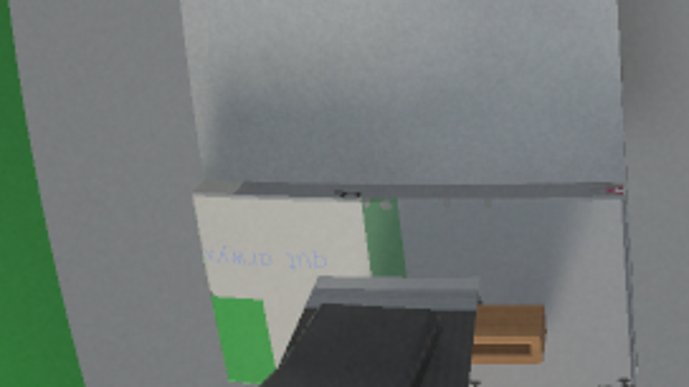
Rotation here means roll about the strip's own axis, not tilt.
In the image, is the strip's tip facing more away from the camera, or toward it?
Away
